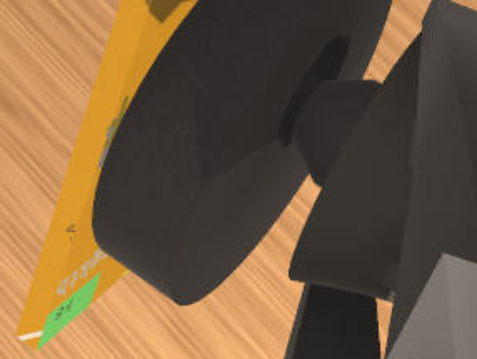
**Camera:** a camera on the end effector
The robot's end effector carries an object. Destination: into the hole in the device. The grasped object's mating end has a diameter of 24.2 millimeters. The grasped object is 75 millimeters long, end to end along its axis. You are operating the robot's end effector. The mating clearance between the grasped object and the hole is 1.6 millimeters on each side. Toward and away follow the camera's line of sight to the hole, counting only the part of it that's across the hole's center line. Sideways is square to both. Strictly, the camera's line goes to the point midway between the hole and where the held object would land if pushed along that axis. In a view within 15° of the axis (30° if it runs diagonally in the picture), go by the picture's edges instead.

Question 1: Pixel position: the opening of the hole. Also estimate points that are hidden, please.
(315, 88)
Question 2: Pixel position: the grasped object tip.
(310, 109)
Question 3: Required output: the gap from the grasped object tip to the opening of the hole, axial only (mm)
2.5 mm
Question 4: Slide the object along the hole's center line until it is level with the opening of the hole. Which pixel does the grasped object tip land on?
(300, 103)
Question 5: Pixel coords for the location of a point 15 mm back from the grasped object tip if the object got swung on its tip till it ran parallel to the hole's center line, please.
(370, 145)
